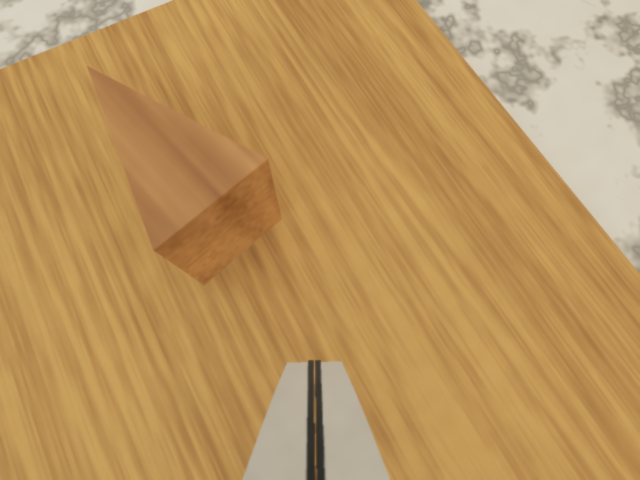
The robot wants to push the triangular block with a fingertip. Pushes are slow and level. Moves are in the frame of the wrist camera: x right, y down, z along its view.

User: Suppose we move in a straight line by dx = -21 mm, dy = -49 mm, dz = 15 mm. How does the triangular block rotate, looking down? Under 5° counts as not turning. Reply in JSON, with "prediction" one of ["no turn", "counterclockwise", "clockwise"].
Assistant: {"prediction": "counterclockwise"}
